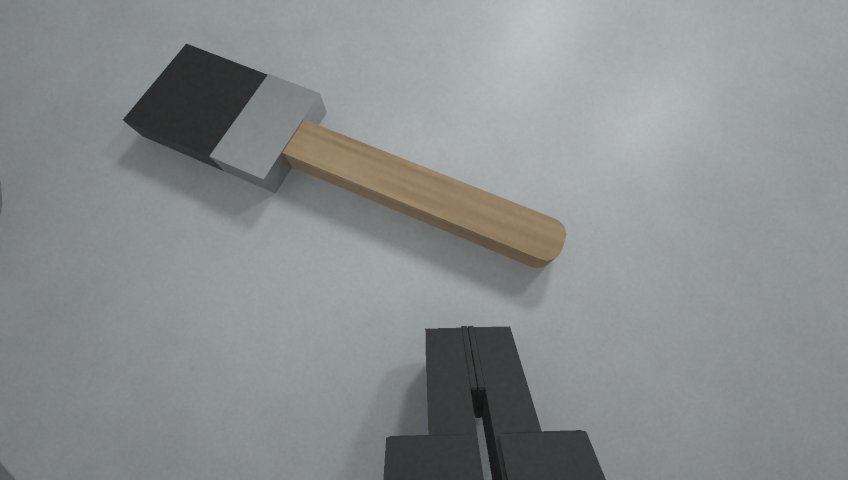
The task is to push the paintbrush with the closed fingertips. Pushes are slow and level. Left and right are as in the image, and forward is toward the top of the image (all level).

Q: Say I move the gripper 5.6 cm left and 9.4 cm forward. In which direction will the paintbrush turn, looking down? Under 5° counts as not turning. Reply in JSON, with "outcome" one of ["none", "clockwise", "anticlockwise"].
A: {"outcome": "anticlockwise"}

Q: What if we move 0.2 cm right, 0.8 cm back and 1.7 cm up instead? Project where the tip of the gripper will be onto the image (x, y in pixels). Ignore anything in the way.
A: [480, 363]
